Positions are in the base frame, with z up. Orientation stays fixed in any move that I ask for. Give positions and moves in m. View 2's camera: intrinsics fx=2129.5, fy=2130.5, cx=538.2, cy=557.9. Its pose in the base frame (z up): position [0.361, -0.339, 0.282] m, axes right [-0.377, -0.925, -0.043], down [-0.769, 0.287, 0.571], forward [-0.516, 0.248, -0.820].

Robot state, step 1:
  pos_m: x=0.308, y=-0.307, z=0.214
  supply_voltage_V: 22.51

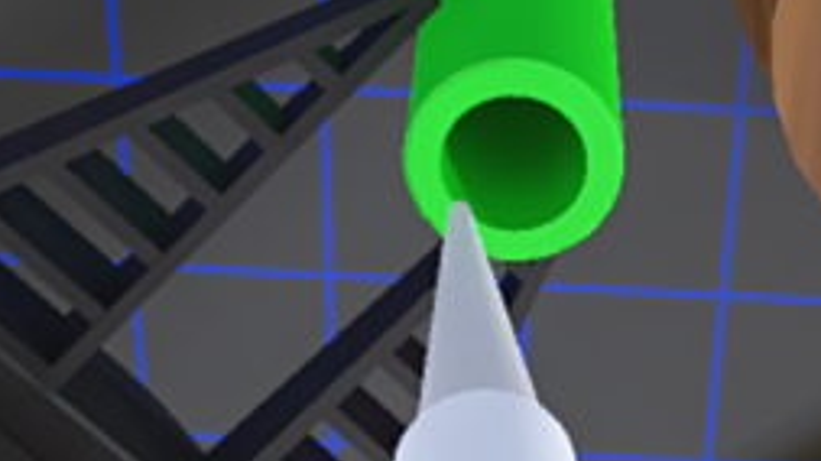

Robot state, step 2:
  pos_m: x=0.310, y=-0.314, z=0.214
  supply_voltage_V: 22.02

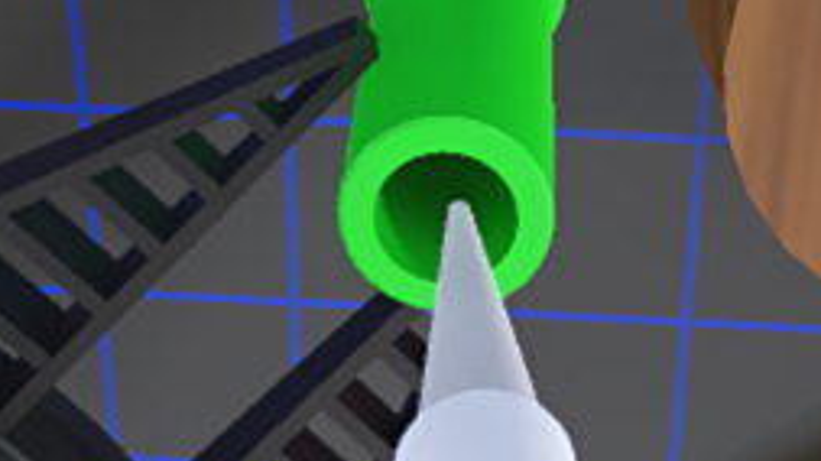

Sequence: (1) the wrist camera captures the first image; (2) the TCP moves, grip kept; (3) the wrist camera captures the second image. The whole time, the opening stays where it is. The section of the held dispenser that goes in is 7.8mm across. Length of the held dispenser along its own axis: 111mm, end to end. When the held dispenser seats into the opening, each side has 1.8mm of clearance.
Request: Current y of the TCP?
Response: -0.314 m
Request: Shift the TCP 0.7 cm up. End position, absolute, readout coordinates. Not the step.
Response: x=0.310, y=-0.314, z=0.221
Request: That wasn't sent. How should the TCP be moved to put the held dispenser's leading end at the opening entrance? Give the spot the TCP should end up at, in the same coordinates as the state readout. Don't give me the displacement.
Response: x=0.307, y=-0.311, z=0.208
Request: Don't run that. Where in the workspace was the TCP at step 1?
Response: x=0.308, y=-0.307, z=0.214
